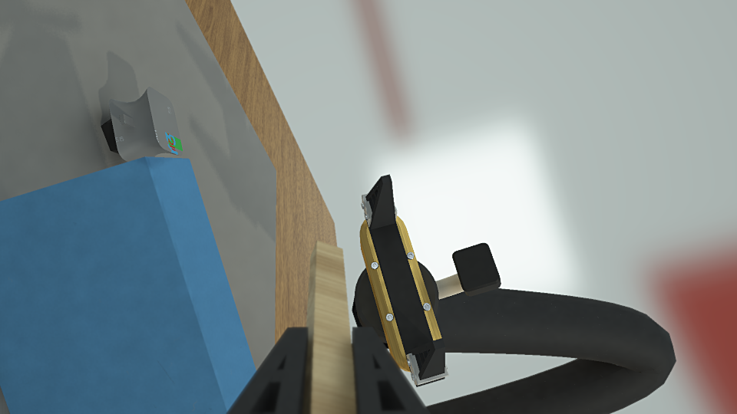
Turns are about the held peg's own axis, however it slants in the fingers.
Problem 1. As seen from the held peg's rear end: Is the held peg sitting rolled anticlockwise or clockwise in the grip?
Clockwise

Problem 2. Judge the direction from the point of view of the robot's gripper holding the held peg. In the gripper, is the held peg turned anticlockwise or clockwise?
Clockwise
